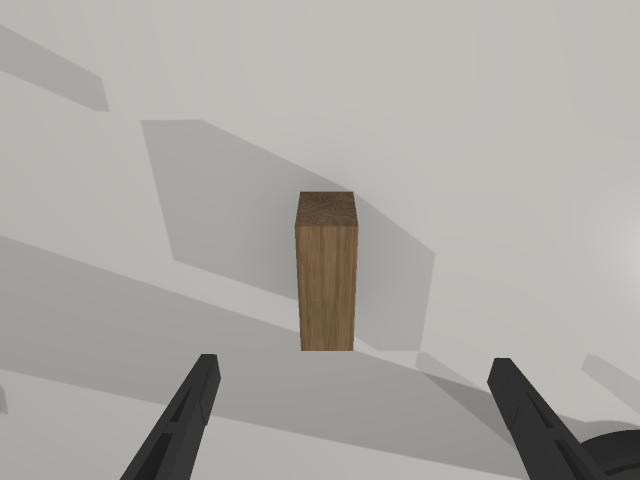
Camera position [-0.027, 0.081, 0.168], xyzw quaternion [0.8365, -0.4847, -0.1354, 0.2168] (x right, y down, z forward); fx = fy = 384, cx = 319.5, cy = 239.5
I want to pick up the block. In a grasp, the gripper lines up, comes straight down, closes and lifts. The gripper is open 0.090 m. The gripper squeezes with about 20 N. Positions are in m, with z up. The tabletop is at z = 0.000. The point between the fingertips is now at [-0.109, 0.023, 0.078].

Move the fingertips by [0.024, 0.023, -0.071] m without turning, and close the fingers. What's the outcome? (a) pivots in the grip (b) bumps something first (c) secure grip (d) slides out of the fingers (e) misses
c

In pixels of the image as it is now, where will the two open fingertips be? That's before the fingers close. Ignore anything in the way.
[230, 193] and [429, 195]

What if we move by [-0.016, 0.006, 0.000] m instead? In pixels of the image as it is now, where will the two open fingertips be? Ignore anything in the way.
[185, 388] and [445, 391]

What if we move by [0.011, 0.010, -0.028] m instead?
[224, 281] and [462, 283]

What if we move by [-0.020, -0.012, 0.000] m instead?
[228, 412] and [477, 416]

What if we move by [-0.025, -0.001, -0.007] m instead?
[199, 393] and [438, 397]

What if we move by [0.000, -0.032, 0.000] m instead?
[303, 399] and [560, 402]

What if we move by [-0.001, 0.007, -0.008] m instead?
[205, 343] and [463, 346]

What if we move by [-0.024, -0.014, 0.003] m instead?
[226, 428] and [476, 432]

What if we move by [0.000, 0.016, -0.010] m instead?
[182, 325] and [442, 329]
